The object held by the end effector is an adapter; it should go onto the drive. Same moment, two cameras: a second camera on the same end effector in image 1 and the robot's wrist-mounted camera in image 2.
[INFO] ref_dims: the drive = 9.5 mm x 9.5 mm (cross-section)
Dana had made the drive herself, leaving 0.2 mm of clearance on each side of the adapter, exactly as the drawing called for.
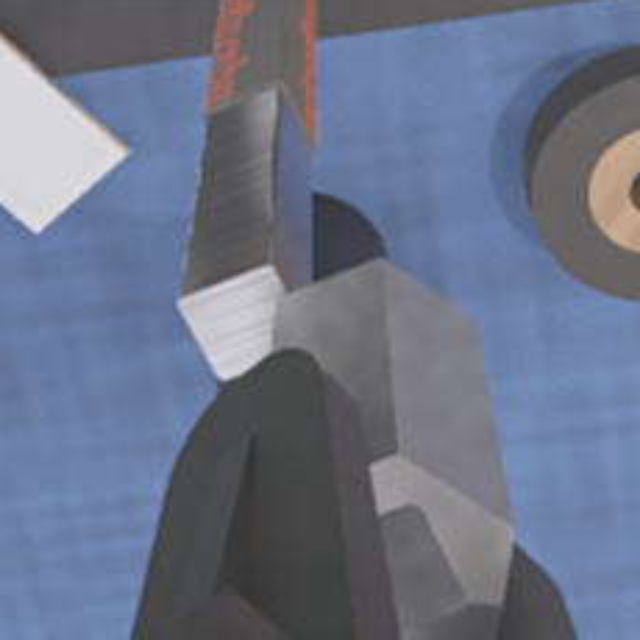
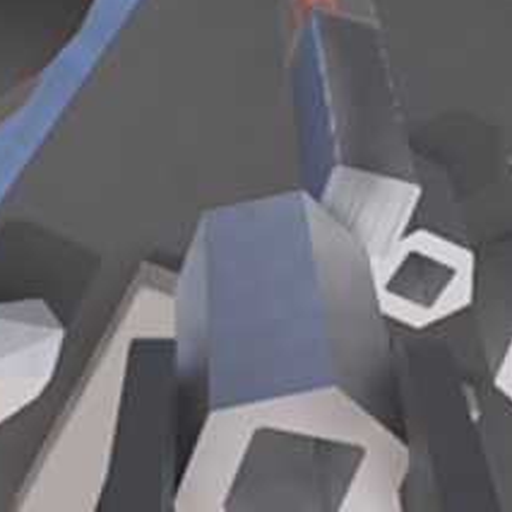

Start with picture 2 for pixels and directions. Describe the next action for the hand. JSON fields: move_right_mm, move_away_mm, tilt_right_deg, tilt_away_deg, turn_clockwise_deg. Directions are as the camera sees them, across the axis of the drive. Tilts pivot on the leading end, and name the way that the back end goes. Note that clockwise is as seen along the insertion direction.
{"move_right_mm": 10.4, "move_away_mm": -5.0, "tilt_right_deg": -2, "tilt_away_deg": -2, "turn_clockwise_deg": 0}
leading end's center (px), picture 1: (368, 356)
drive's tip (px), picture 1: (245, 323)
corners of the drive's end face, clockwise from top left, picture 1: (175, 301), (271, 264), (314, 345), (220, 381)
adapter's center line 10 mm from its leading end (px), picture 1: (373, 436)
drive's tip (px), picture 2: (363, 212)
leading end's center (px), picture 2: (270, 267)
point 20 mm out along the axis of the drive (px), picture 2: (393, 370)
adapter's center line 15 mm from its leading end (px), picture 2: (283, 389)
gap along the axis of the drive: 0.6 mm
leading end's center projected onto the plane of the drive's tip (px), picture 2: (270, 263)
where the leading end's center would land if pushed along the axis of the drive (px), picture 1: (368, 352)
